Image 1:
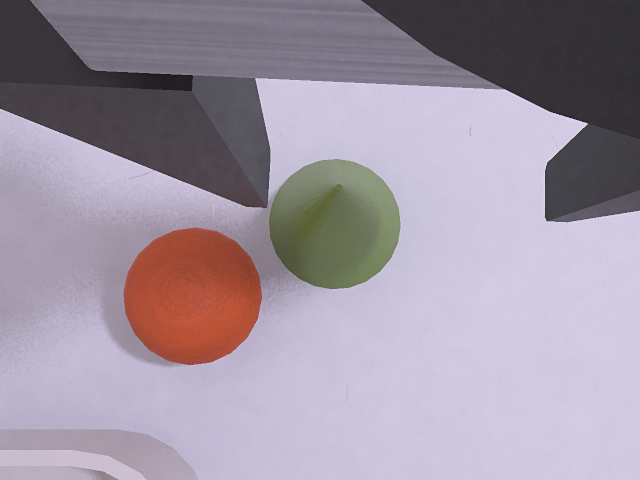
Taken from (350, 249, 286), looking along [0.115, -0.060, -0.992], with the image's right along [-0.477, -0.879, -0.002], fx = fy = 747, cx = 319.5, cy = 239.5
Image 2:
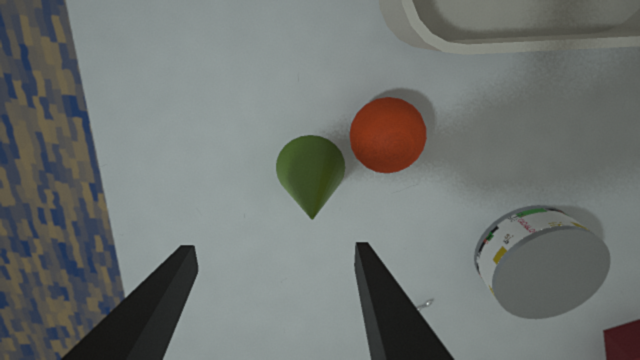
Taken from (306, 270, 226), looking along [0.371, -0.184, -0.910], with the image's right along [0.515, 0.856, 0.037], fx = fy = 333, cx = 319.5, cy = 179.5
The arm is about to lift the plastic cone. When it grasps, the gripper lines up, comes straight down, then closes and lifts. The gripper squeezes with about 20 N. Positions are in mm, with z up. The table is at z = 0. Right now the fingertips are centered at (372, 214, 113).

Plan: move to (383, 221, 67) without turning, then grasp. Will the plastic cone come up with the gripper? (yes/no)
yes

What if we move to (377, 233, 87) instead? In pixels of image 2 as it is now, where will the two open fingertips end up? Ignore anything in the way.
(250, 214) and (386, 212)

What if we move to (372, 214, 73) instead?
(219, 208) and (344, 207)

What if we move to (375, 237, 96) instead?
(253, 216) and (397, 214)

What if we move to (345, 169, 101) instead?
(82, 244) and (232, 241)

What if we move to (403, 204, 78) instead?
(238, 264) and (357, 262)

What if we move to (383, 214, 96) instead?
(223, 251) and (361, 248)

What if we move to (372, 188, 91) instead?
(168, 252) and (302, 249)

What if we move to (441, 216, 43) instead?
(297, 261) and (392, 259)
